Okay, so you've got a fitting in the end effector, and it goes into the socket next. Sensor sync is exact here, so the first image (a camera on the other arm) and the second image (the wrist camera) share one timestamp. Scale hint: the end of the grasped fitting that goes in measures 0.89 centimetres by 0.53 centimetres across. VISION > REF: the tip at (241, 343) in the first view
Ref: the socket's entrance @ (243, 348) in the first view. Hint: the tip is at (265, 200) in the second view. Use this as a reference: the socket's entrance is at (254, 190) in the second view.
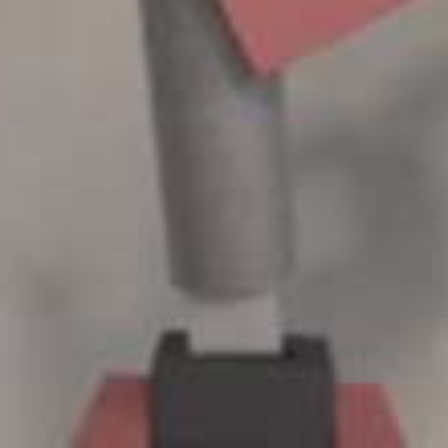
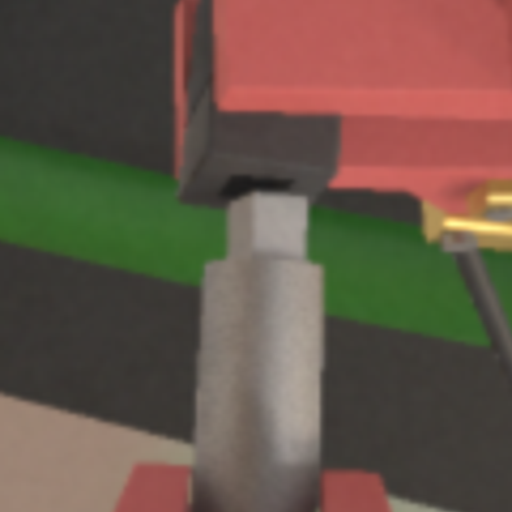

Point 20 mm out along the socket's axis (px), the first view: (249, 148)
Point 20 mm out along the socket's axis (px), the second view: (239, 381)
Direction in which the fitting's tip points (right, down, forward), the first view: [0.10, 0.98, 0.15]
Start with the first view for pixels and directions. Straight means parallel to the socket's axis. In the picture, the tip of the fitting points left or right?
right
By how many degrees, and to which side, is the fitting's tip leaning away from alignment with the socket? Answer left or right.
7 degrees, right
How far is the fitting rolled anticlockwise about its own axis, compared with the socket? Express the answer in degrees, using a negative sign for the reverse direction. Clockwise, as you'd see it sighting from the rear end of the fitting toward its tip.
-10
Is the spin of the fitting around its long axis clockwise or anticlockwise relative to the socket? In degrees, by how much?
Clockwise, 10 degrees
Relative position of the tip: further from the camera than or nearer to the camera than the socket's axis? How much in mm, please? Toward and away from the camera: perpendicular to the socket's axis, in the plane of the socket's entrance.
Nearer, 1.3 mm
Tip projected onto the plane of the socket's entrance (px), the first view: (241, 352)
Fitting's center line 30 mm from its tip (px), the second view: (255, 496)
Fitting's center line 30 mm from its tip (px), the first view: (212, 39)
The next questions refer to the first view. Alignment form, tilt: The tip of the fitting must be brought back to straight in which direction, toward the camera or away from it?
The tip must be brought back 4° toward the camera.
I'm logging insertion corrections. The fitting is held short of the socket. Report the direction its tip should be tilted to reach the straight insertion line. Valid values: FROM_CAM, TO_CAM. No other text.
TO_CAM
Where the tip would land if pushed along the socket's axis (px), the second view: (266, 192)
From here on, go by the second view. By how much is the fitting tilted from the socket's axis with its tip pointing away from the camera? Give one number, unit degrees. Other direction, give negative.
-8
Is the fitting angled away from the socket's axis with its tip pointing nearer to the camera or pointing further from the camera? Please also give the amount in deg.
Nearer, 8 degrees
